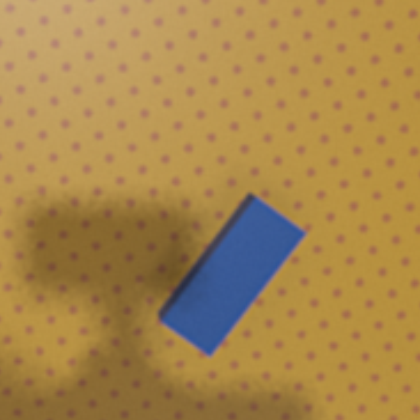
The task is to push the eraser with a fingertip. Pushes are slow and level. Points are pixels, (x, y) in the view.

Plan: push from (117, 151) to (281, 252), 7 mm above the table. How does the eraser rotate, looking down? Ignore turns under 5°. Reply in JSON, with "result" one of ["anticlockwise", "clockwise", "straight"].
{"result": "clockwise"}
